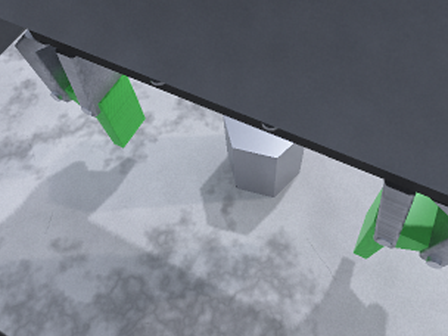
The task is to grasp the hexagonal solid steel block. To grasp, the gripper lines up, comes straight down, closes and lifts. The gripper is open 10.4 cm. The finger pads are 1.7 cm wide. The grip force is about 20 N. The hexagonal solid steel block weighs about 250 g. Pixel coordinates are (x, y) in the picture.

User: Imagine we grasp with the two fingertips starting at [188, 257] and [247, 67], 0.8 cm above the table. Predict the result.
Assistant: It slips out as the fingers close.
